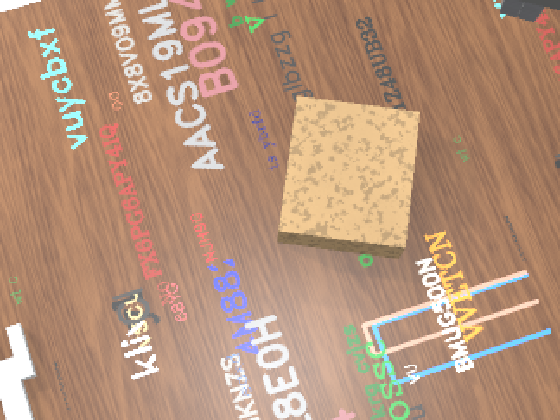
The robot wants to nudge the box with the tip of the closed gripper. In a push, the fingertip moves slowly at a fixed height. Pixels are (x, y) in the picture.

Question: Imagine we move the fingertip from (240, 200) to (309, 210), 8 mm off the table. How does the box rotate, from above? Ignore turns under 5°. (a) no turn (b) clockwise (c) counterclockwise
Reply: c
